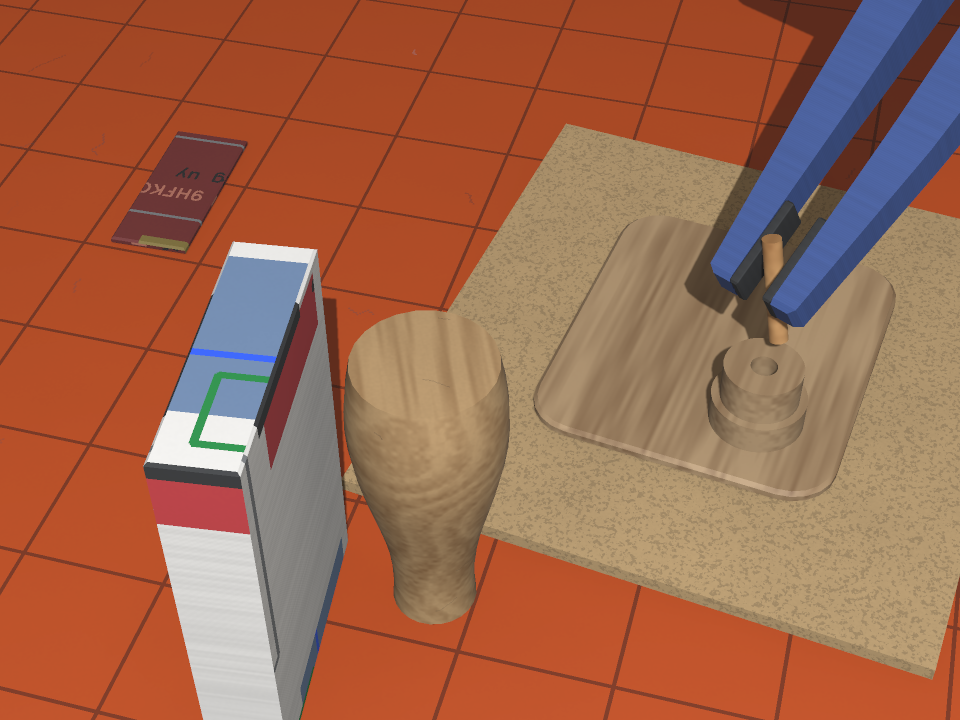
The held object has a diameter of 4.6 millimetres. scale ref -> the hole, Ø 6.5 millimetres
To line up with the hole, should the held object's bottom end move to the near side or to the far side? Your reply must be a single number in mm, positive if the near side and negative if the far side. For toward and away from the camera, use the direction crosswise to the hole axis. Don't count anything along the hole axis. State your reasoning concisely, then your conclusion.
Lower end at (778, 339), hole at (764, 366)
Gap along the axis ≈ 5.6 mm
Pushed straight in, it lands at (775, 356)
Its miss has a component of 11.7 px to the far side
Scale that way ≈ 2.93 px/mm
Offset = 11.7 / 2.93 = 4.0 mm
=> 4.0

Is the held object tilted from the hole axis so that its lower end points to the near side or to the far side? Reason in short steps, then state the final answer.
Lower end at (778, 339)
20 mm back along its center line: (773, 265)
If it were straight, that would be at (789, 276)
The difference has a component of 9.8 px to the far side
At about 2.88 px/mm, that's 9.8 / 2.88 = 3.4 mm
Its rear end leans asin(3.4 / 20) = 10° that way, so its lower end points to the near side
=> Near side

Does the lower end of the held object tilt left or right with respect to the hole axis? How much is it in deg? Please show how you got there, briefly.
Lower end at (778, 339)
20 mm back along its center line: (773, 265)
If it were straight, that would be at (789, 276)
The difference has a component of 17.5 px left
At about 4.45 px/mm, that's 17.5 / 4.45 = 3.9 mm
Its rear end leans asin(3.9 / 20) = 11° that way, so its lower end points right
=> Right, 11°

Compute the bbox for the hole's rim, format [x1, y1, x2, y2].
[750, 356, 777, 375]

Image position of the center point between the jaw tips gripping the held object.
(753, 299)

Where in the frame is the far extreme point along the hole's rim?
(765, 356)

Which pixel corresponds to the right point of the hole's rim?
(778, 368)

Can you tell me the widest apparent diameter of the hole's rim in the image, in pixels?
28 px

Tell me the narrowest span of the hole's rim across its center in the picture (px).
19 px

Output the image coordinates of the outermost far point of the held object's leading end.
(779, 334)

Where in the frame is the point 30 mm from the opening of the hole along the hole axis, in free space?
(780, 271)

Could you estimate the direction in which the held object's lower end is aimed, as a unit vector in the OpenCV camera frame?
[0.16, 0.83, 0.53]
